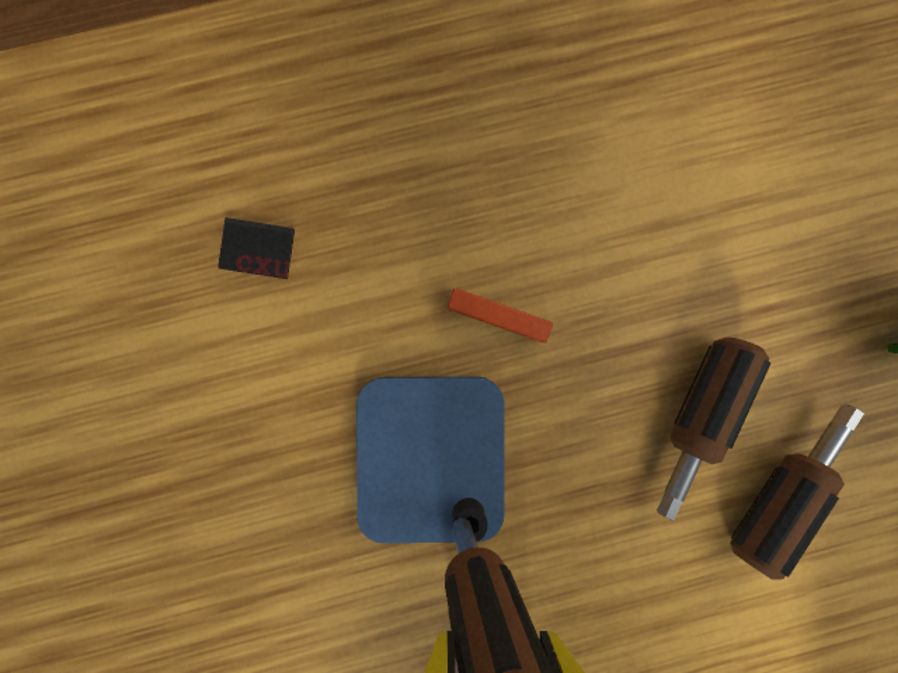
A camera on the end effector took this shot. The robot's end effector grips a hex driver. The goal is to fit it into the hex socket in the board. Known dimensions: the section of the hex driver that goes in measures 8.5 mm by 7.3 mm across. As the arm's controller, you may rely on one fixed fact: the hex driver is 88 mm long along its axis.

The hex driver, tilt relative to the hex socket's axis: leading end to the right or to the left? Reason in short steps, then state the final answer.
Leading end at (461,525)
50 mm back along its center line: (485,610)
If it were straight, that would be at (470,603)
The difference has a component of 13.0 px to the right
At about 3.17 px/mm, that's 13.0 / 3.17 = 4.1 mm
Its back end leans asin(4.1 / 50) = 5° that way, so its leading end points to the left
Final answer: left

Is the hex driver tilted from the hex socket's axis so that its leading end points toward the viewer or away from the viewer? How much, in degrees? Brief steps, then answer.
If it were straight, the hex driver would be seen about 26° from end-on
It's seen about 31° from end-on
Its back end leans 31 - 26 = 5° away from the viewer, so its leading end points toward the viewer
Final answer: toward, 5 degrees
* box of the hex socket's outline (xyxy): [461, 516, 479, 535]
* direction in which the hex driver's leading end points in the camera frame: [-0.12, -0.07, 0.99]
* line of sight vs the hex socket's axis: 27 degrees
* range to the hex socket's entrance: 19.7 cm
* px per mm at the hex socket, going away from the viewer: 2.2
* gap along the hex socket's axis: 0.5 mm
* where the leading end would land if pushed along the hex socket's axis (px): (460,525)
